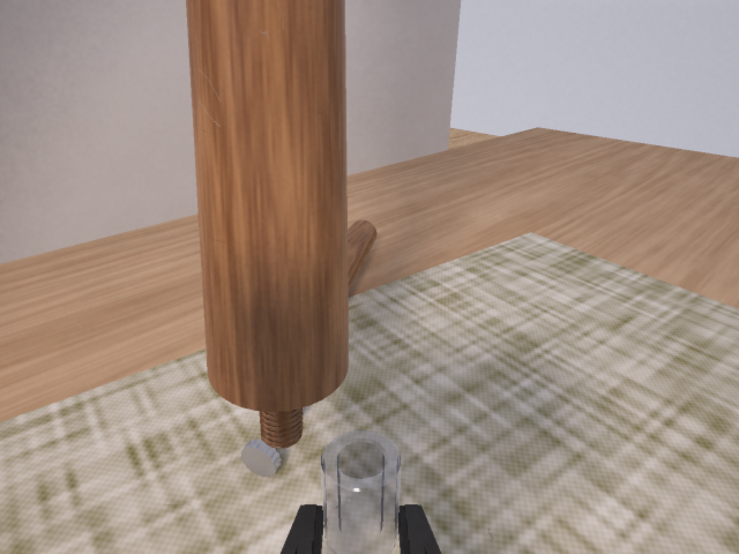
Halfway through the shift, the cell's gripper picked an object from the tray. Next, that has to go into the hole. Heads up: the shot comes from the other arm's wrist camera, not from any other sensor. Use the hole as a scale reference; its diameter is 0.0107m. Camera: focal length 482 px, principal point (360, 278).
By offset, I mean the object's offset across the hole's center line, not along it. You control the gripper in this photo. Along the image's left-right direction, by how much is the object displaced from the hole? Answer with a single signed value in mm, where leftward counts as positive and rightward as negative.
+18 mm
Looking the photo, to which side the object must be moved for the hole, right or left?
Right
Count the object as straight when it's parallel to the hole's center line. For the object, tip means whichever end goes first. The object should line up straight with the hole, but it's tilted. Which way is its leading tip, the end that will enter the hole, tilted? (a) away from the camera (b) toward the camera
a
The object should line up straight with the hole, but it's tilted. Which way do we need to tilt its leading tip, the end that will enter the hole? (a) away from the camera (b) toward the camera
b
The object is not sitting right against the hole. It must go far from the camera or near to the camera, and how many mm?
Near to the camera, by 9 mm.
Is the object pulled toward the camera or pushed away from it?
pushed
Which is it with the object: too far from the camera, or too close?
Too far from the camera, 9 mm.
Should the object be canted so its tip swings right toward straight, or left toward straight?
Right
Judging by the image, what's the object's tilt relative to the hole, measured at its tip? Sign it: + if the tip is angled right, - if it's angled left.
-3°
